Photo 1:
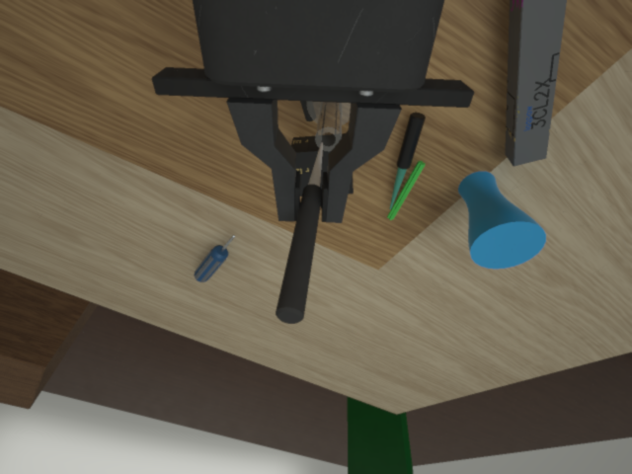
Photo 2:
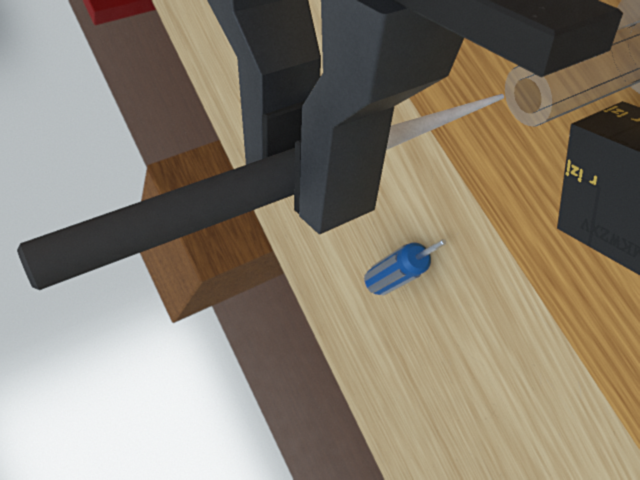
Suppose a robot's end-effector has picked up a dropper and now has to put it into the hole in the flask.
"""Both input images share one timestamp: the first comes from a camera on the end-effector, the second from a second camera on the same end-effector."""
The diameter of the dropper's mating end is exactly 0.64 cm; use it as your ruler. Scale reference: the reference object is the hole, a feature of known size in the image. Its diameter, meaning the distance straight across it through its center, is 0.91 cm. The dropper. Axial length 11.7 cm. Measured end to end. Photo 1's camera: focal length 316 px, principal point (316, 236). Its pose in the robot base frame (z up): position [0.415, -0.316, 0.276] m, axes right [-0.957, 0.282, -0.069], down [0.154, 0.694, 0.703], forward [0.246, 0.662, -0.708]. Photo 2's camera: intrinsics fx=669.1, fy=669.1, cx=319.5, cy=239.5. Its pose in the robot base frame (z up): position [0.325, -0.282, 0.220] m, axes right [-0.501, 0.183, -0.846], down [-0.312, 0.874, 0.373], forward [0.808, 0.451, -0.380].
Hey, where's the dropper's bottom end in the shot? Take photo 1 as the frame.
(322, 143)
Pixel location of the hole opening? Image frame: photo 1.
(328, 139)
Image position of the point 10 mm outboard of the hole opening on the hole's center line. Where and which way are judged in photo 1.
(327, 147)
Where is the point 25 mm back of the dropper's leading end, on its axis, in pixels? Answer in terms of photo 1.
(317, 166)
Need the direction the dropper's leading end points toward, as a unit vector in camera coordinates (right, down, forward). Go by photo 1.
[0.11, -0.70, 0.70]
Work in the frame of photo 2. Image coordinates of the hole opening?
(527, 96)
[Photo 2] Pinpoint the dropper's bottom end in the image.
(502, 96)
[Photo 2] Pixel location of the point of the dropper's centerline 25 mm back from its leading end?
(421, 125)
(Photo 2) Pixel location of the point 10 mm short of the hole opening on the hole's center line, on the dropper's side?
(497, 108)
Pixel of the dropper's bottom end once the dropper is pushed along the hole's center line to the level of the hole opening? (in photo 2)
(517, 90)
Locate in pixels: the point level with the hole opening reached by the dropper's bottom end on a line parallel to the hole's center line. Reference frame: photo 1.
(322, 139)
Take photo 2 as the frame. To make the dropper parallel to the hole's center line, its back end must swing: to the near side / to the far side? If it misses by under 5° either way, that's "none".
none
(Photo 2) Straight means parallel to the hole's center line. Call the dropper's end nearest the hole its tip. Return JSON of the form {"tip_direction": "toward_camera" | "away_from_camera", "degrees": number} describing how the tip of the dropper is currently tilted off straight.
{"tip_direction": "toward_camera", "degrees": 2}
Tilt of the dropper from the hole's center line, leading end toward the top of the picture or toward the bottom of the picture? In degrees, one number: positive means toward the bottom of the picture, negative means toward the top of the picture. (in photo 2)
1
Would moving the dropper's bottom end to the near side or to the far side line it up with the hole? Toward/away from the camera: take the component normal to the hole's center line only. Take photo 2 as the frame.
near side
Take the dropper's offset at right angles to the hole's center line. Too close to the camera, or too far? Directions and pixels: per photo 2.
Too far.
